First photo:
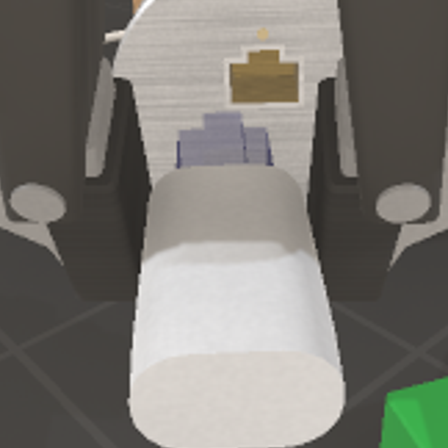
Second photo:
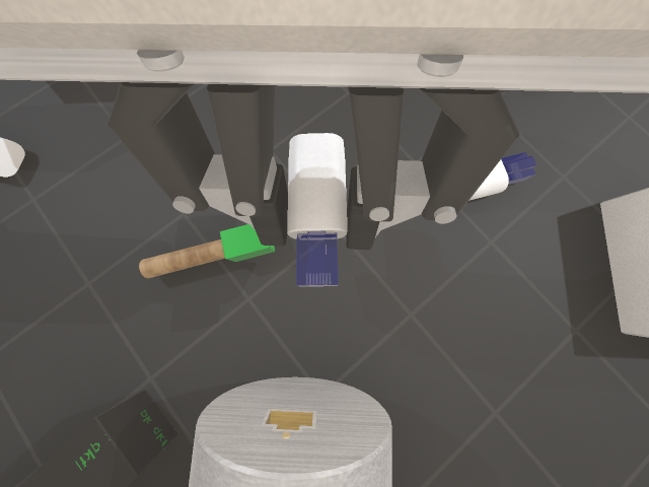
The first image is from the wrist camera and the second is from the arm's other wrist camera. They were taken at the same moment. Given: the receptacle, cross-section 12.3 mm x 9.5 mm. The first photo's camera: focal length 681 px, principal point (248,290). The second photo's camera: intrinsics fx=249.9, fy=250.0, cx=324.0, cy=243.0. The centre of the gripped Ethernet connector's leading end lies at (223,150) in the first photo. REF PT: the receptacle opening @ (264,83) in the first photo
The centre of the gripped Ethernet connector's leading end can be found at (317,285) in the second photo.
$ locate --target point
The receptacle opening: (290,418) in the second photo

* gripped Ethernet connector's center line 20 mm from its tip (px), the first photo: (227,232)
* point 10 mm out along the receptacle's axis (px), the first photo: (264,103)
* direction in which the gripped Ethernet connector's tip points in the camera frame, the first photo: [-0.06, -0.62, 0.79]
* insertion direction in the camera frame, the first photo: [0.01, -0.59, 0.81]
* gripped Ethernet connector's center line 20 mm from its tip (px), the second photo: (317,219)
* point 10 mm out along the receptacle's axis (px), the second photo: (292,379)
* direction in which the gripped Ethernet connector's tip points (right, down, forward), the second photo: [0.01, 0.98, -0.22]
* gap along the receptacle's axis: 36.4 mm
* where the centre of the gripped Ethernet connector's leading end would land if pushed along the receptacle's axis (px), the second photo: (310,426)
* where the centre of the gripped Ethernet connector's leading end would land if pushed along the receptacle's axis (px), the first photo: (230,64)
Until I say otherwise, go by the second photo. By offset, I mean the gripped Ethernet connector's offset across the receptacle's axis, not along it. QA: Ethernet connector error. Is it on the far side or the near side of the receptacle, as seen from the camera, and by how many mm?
Near side, 4.0 mm
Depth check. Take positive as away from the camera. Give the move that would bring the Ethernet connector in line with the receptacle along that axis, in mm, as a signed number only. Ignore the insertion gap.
+4.0
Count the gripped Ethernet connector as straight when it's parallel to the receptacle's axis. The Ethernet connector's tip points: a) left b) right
b
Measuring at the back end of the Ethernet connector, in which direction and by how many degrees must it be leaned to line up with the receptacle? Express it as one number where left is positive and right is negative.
-3°
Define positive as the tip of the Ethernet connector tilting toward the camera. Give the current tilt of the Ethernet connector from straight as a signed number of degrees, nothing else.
3
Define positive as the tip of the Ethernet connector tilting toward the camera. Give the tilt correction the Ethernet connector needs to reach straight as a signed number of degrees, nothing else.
-3
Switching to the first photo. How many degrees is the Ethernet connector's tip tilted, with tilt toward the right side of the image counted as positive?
-4°
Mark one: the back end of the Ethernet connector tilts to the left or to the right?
right
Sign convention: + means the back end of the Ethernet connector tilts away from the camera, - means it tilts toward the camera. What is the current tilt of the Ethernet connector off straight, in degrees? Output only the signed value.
+2
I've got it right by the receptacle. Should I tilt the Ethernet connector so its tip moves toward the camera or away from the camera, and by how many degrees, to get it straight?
Tip away from the camera, 2°
